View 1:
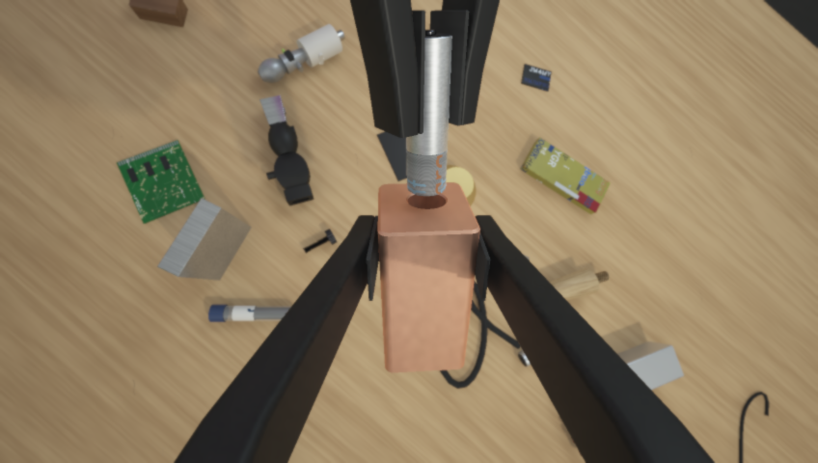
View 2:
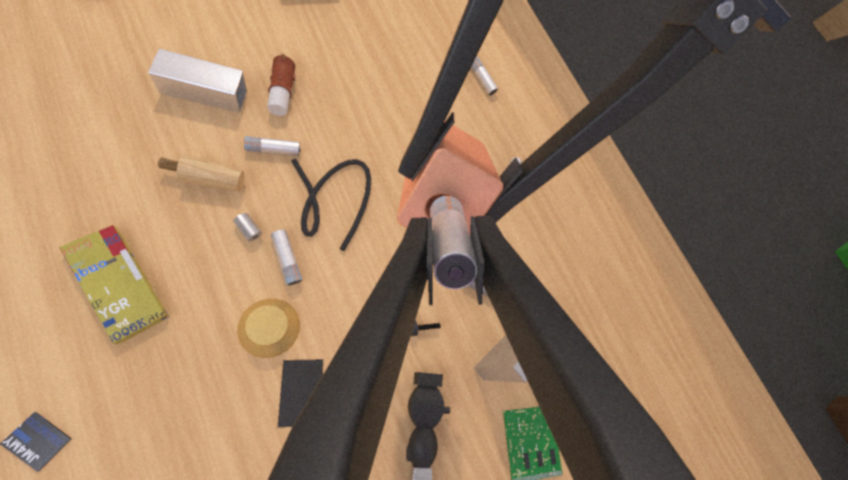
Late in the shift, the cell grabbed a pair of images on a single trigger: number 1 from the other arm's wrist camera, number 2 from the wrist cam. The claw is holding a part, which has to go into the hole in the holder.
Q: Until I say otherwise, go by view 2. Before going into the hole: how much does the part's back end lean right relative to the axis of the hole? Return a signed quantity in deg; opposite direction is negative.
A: 1.7
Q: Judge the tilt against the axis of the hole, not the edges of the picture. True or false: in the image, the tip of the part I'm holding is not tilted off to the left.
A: False
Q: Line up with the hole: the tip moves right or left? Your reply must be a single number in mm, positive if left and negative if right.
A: 2
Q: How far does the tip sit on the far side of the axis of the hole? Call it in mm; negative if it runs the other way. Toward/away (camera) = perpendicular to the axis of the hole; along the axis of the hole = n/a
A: -2
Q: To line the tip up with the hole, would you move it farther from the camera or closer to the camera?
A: Farther
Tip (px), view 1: (426, 188)
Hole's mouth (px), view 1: (426, 199)
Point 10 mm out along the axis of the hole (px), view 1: (427, 175)
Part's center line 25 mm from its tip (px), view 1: (427, 120)
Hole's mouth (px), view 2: (441, 209)
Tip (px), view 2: (446, 210)
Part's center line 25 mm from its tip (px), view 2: (450, 236)
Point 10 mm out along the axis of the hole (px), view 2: (442, 219)
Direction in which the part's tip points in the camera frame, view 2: [-0.01, -0.46, 0.89]
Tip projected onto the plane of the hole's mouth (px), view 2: (446, 205)
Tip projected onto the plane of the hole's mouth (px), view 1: (425, 202)
